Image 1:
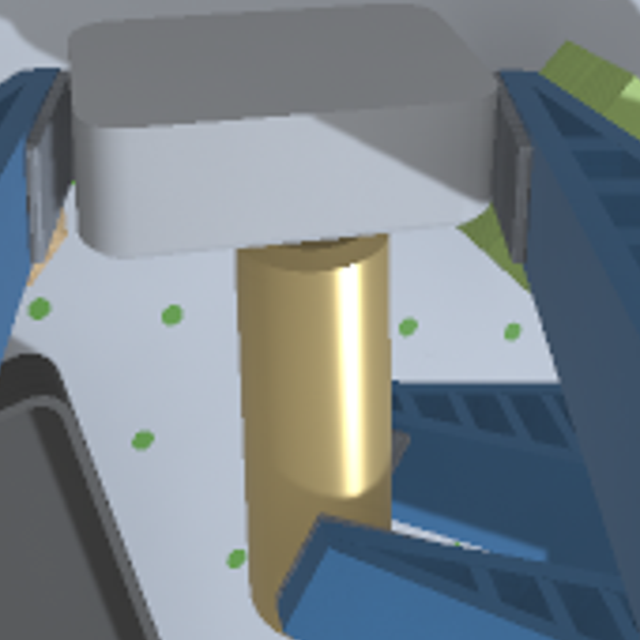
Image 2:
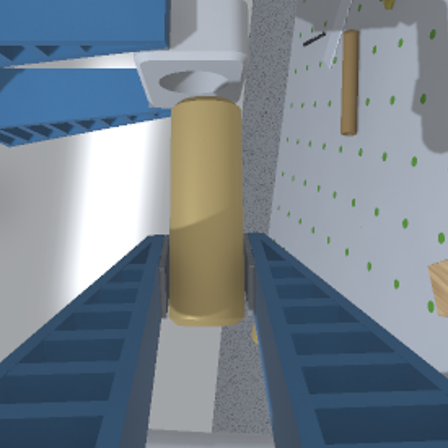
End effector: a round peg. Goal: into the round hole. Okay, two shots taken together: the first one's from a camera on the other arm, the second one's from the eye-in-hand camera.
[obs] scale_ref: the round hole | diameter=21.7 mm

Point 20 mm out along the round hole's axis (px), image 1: (302, 310)
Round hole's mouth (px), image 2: (193, 83)
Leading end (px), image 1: (311, 214)
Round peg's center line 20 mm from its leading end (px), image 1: (314, 341)

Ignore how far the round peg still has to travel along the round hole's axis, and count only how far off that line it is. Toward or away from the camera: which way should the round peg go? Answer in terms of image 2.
Away from the camera

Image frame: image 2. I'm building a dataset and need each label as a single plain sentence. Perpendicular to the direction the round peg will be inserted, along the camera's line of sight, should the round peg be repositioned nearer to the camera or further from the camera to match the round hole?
It should be repositioned further from the camera.
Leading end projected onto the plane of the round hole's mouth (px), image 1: (312, 163)
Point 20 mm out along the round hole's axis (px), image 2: (194, 146)
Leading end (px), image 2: (206, 105)
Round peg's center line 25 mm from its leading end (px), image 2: (206, 186)

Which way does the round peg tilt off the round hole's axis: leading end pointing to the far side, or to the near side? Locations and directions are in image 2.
Far side

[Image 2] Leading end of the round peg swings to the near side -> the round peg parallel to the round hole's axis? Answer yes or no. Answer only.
Yes

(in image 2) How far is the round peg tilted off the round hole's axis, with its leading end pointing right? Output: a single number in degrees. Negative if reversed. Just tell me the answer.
1
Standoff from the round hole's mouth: 7.7 mm
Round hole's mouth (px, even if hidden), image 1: (304, 178)
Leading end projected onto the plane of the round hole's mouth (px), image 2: (205, 81)
